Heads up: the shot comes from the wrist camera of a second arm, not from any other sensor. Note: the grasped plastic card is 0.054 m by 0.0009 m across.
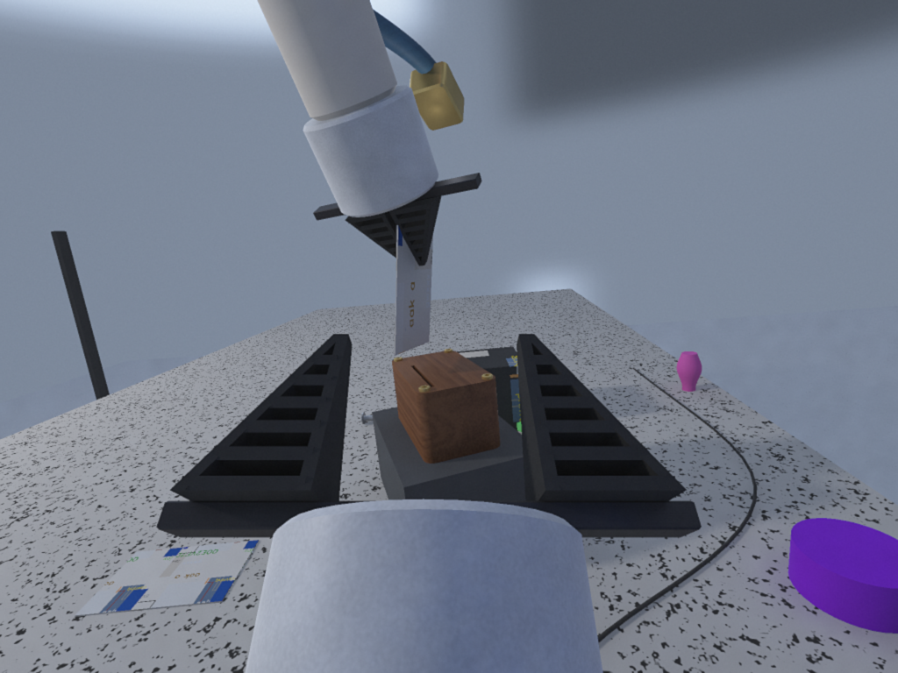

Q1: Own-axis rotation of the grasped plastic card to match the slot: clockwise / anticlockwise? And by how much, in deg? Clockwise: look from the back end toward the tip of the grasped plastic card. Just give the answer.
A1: Anticlockwise, 40 deg
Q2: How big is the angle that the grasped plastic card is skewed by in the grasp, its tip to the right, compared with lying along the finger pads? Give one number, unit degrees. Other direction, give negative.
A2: -10
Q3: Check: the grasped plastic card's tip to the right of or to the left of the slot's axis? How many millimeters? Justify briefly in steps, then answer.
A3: Tip at [412, 348], slot at [421, 375]
Gap along the axis ≈ 13.9 mm
Pushed straight in, it lands at [415, 366]
Its miss has a component of 5.8 px to the left
Scale that way ≈ 1.43 px/mm
Offset = 5.8 / 1.43 = 4.1 mm
So: Left, 4.1 mm
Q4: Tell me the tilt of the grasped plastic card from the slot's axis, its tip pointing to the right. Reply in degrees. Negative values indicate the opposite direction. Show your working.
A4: Tip at [412, 348]
50 mm back along its center line: [415, 278]
If it were straight, that would be at [404, 278]
The difference has a component of 10.1 px to the right
At about 1.44 px/mm, that's 10.1 / 1.44 = 7.0 mm
Its back end leans asin(7.0 / 50) = 8° that way, so its tip points to the left
So: -8
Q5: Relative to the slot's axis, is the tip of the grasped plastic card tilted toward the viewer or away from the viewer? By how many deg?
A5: 0 deg
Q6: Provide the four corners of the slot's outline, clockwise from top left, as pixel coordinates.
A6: [410, 366], [414, 365], [435, 386], [430, 387]
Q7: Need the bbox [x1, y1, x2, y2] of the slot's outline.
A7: [410, 365, 435, 387]
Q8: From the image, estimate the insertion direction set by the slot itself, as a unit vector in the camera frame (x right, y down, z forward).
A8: [0.09, 0.97, 0.20]
